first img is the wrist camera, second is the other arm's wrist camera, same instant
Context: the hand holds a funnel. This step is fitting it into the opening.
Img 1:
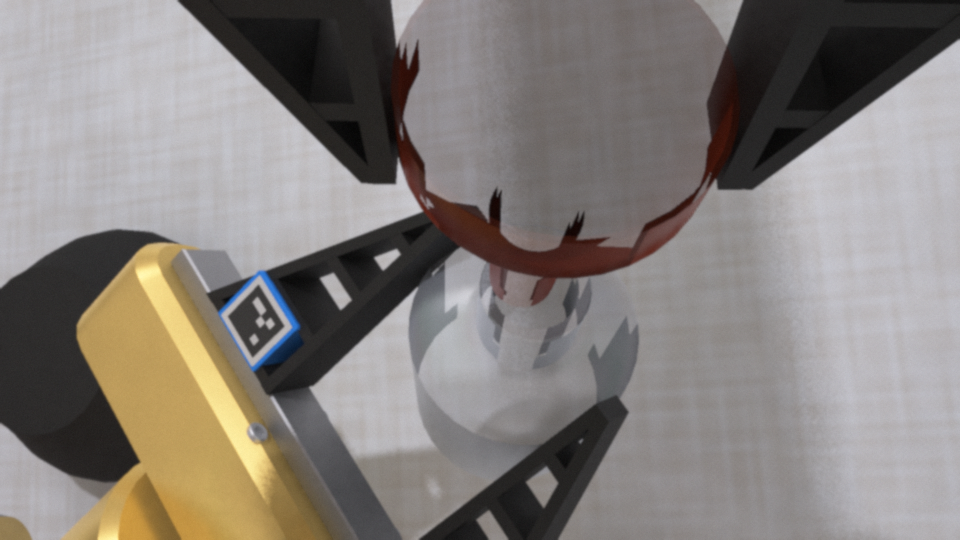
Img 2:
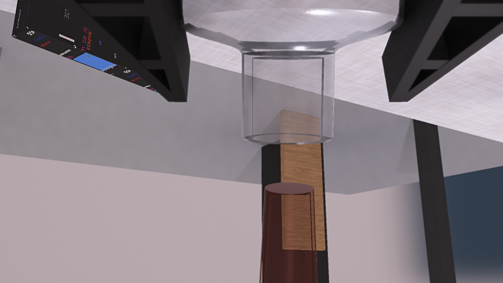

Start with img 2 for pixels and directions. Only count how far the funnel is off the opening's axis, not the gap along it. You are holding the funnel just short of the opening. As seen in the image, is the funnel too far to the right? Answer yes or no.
Yes
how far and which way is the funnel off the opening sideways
1 mm right
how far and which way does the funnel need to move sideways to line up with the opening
1 mm left
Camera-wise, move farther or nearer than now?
Farther
